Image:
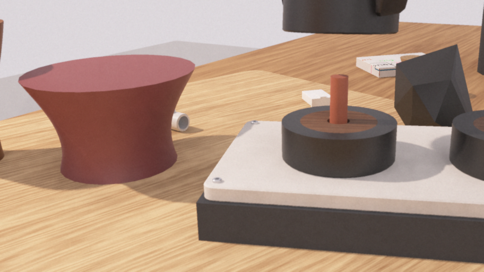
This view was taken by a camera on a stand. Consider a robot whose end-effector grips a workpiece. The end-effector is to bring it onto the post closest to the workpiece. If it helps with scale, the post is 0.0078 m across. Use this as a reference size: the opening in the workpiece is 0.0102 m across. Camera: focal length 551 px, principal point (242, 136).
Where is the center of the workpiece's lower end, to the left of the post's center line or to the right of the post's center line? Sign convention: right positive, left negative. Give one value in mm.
-0.5
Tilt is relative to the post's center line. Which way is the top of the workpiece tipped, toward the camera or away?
away
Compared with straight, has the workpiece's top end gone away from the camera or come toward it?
Away
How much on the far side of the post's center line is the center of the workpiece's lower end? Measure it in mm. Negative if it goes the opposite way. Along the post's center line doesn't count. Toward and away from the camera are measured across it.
13.0
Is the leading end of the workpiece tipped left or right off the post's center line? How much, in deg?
left, 1.8°
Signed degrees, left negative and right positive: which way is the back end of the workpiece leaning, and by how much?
+1.8°
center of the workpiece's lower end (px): (339, 32)
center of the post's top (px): (339, 76)
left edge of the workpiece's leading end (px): (282, 30)
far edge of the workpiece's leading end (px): (339, 30)
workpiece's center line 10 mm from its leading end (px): (340, 9)
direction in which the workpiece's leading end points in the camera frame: [-0.01, 0.97, 0.22]
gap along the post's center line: 17.3 mm
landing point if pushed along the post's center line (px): (338, 69)
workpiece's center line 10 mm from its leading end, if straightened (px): (339, 9)
